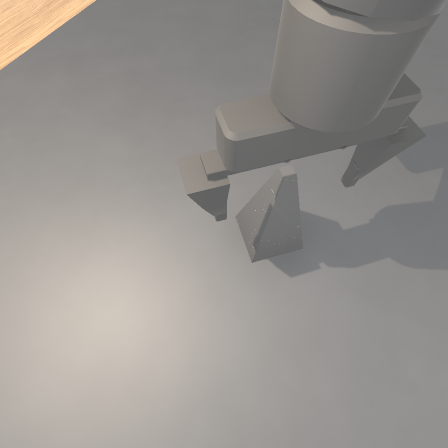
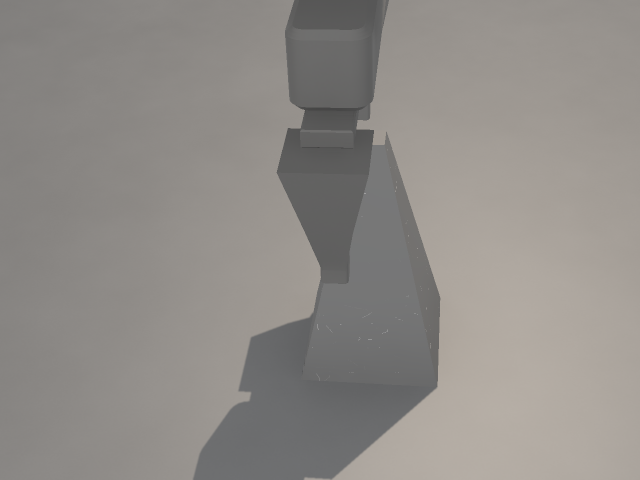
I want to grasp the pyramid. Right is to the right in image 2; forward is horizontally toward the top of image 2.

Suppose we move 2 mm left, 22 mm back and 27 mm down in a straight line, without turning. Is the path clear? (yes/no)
yes
